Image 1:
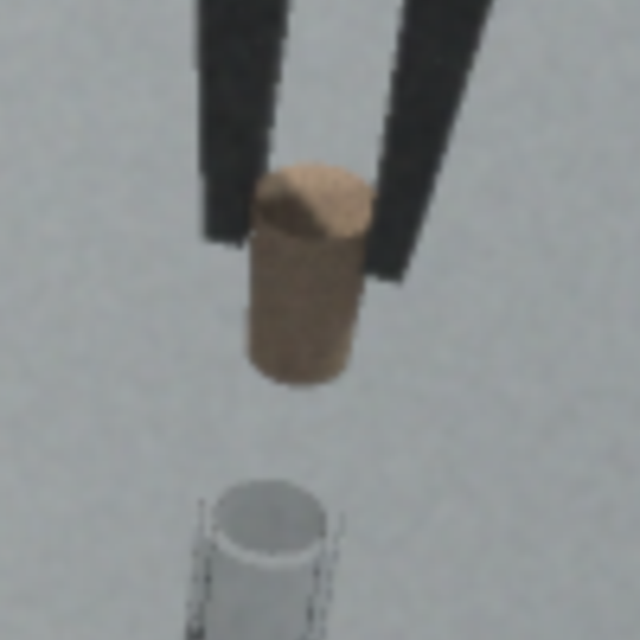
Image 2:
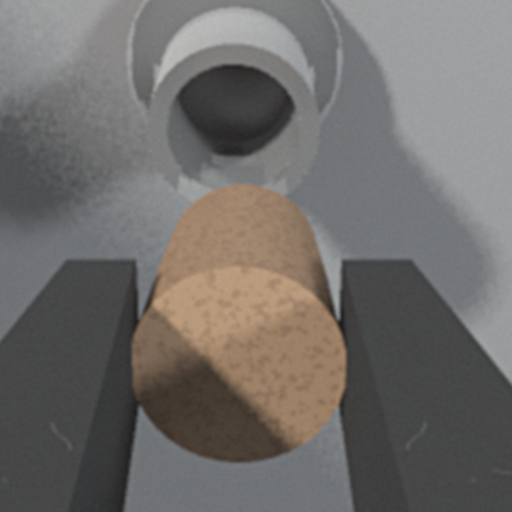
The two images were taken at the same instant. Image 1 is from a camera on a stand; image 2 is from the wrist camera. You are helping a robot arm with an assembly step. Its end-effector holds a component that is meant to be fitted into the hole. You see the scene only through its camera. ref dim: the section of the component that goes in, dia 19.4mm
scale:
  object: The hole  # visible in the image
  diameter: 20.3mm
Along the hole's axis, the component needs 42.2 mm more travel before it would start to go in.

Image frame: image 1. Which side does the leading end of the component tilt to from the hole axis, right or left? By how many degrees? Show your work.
Leading end at (298, 353)
30 mm back along its center line: (314, 210)
If it were straight, that would be at (318, 210)
The difference has a component of 3.8 px left
At about 6.1 px/mm, that's 3.8 / 6.1 = 0.6 mm
Its rear end leans asin(0.6 / 30) = 1° that way, so its leading end points right
=> right, 1 degree

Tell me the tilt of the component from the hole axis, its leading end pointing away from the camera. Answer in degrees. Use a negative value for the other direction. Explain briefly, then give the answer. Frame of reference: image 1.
Leading end at (298, 353)
30 mm back along its center line: (314, 210)
If it were straight, that would be at (318, 210)
The difference has a component of 0.3 px away from the camera
At about 3.77 px/mm, that's 0.3 / 3.77 = 0.1 mm
Its rear end leans asin(0.1 / 30) = 0° that way
=> 0

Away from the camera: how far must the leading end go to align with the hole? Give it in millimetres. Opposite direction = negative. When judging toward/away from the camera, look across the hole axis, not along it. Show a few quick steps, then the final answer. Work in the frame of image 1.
Image 1: leading end at (298, 353), hole at (270, 516)
Image 2: leading end at (243, 255), hole at (233, 129)
Let g be the gap along the axis, d the offset away from image 1's camera, and s the offset to the right in image 1
s ≈ 0.7 mm
In image 1 it looks 27.9 mm out along the axis: 0.75 g + 0.67 d = 27.9
In image 2 it looks 15.0 mm out along the axis: 0.24 g - 0.96 d - 0.16 s = 15.0
Solving: g = 41.9 mm, d = -5.3 mm
=> 5.3
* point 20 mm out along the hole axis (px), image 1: (282, 432)
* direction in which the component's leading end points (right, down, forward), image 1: [-0.02, 0.65, 0.76]
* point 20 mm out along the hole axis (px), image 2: (232, 163)
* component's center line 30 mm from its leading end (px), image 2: (238, 361)
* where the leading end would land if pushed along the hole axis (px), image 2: (242, 161)
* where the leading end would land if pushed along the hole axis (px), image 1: (271, 537)
